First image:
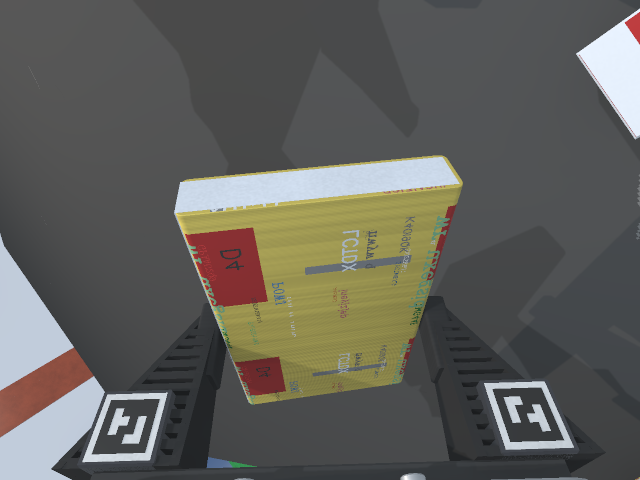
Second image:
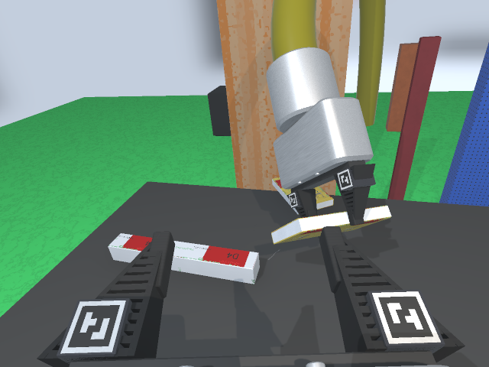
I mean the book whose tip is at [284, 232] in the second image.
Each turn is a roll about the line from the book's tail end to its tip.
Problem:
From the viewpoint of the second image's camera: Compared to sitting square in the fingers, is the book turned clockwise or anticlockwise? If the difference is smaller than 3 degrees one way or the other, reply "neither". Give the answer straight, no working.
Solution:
Anticlockwise
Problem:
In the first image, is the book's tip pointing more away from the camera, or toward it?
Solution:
Toward
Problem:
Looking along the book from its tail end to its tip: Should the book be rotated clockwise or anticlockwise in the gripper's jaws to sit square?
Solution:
Anticlockwise
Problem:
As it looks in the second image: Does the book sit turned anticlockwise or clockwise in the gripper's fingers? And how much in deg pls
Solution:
Anticlockwise, 7 degrees
